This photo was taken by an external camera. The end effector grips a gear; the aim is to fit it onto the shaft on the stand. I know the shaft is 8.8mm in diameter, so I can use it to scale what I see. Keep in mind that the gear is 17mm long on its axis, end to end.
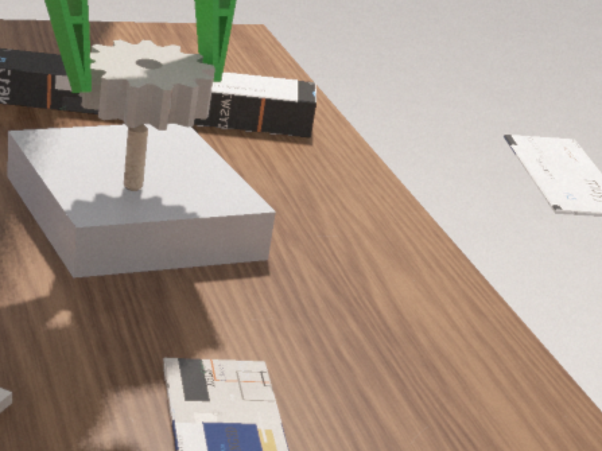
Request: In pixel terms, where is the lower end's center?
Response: (144, 103)
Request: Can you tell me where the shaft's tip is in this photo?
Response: (138, 124)
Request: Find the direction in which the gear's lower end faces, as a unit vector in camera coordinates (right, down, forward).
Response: [-0.10, 0.78, 0.62]
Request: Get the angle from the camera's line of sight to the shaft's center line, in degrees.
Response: 70
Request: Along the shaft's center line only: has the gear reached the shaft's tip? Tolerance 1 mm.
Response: No
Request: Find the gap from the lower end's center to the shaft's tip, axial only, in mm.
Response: 11
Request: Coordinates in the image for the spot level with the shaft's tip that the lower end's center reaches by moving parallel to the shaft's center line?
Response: (142, 128)
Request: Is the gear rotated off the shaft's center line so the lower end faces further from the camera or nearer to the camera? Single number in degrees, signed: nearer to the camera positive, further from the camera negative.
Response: -2
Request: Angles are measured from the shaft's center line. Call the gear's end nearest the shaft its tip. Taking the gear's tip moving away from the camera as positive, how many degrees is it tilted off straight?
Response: 2°
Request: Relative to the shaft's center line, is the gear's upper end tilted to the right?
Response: Yes
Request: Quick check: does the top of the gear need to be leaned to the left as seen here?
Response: Yes.
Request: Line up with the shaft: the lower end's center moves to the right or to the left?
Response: Left
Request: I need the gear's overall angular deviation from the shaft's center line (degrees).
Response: 3
